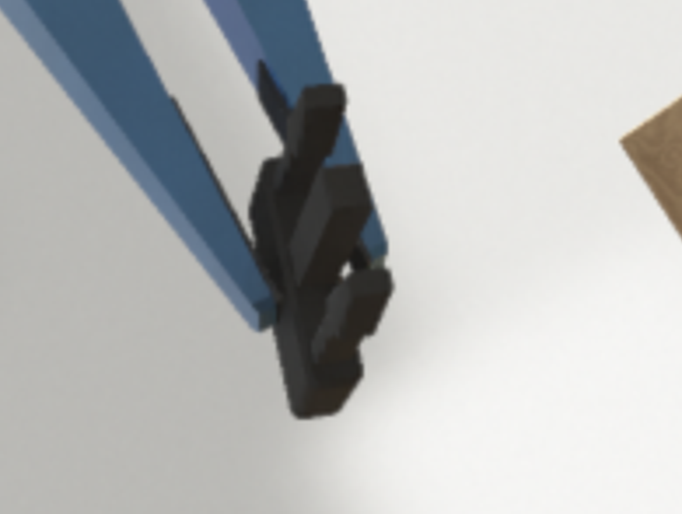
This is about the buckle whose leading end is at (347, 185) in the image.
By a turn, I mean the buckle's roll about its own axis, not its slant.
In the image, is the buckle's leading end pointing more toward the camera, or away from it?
toward

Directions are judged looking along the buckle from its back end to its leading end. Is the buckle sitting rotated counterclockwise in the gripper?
yes

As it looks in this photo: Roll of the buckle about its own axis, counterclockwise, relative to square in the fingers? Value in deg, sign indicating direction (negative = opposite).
-15
